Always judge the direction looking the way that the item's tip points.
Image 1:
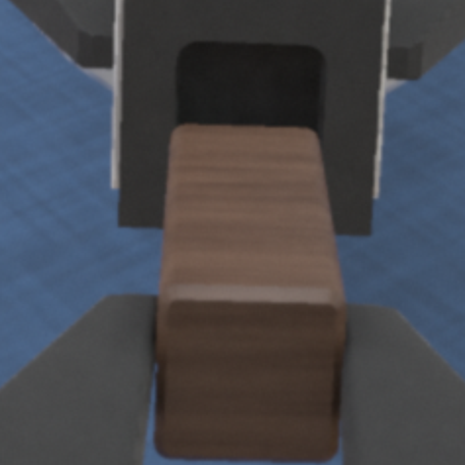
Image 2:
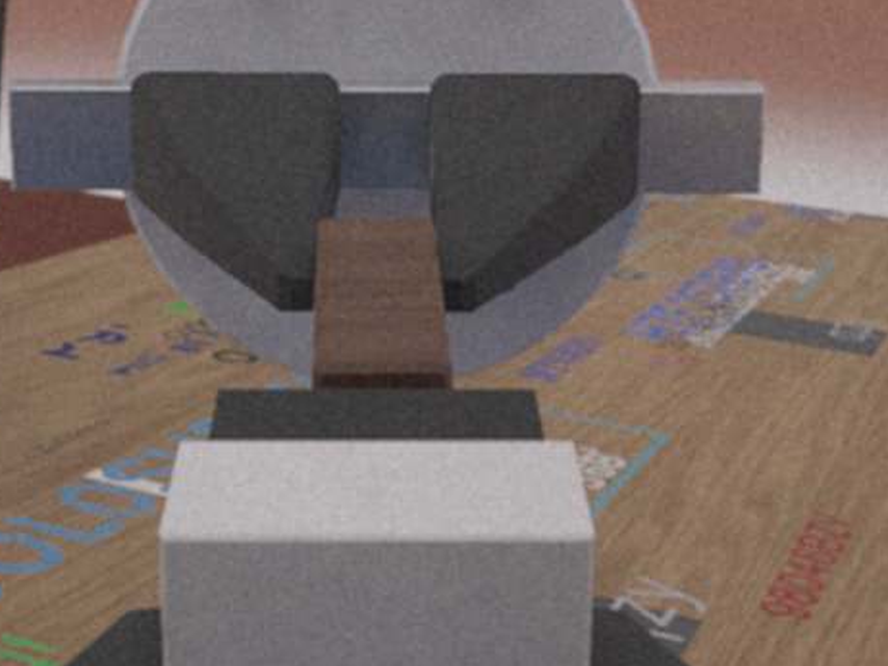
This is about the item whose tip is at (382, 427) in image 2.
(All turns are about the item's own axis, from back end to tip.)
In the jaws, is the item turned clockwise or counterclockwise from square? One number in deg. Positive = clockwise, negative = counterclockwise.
0
